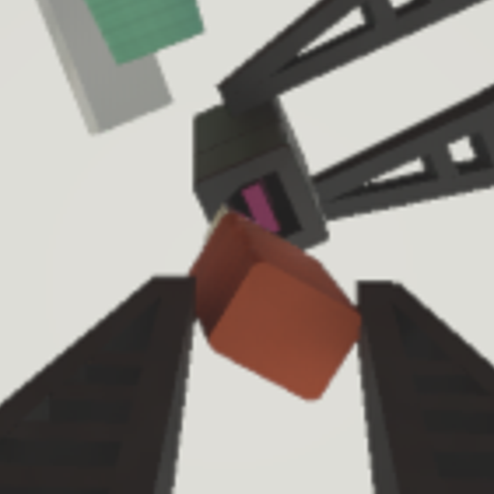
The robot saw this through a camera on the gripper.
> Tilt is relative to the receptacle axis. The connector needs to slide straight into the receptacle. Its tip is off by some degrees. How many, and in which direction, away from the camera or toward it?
2 degrees, away from the camera.
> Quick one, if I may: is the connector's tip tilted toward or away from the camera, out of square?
Away
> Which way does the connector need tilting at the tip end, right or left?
Right
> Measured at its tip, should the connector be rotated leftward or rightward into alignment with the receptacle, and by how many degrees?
Rightward, 7°
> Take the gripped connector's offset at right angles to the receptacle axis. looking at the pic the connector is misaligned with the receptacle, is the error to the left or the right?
to the left
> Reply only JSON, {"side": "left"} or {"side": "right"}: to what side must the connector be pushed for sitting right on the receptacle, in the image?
{"side": "right"}
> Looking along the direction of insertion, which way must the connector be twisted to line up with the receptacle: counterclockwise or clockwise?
clockwise
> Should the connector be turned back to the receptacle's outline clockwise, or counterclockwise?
clockwise
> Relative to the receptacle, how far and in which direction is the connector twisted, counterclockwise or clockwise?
It's twisted 35° counterclockwise.
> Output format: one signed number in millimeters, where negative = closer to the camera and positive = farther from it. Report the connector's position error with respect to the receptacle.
1.0
